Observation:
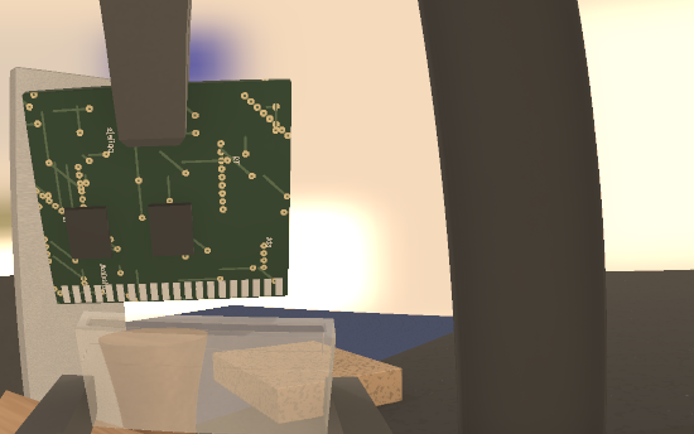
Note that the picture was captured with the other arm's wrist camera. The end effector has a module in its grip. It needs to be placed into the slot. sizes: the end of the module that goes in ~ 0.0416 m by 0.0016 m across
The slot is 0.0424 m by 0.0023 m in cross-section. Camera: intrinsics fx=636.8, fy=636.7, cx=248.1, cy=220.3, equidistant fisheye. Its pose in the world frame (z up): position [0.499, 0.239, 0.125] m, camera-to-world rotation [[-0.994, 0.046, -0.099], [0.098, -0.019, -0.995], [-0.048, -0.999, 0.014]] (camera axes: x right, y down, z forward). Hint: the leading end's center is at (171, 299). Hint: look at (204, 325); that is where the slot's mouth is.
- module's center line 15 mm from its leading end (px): (164, 224)
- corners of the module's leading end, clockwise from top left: (60, 299), (285, 291), (286, 296), (58, 304)
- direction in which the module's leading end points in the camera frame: [0.01, 0.89, 0.46]
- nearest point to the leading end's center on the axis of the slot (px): (203, 307)
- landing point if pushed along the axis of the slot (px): (172, 316)
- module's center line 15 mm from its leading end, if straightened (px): (166, 222)
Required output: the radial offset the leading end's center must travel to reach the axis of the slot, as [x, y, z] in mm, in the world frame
[-5.6, 2.9, -1.4]
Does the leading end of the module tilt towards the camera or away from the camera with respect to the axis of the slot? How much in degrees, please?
3° away
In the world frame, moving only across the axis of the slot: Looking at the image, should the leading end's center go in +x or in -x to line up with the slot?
-x
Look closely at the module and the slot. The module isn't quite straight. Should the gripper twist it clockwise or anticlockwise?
clockwise
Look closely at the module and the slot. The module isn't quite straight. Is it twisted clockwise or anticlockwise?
anticlockwise
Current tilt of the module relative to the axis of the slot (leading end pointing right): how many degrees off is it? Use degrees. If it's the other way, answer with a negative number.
1
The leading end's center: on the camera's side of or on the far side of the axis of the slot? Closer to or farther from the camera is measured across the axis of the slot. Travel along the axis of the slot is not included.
far side
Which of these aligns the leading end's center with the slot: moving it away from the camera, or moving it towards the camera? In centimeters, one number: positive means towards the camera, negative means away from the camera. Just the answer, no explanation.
0.33
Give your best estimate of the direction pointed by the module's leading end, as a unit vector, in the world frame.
[-0.02, -0.47, -0.88]
